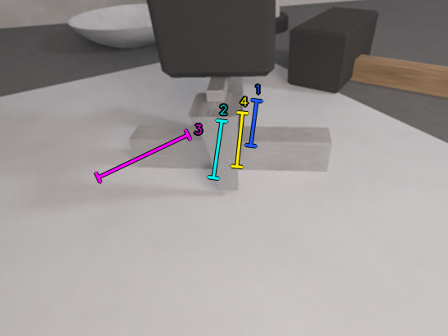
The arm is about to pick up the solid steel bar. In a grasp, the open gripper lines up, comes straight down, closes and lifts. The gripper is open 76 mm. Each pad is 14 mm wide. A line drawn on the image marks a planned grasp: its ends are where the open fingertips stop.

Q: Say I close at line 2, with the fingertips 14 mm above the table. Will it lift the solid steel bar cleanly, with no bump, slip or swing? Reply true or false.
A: true
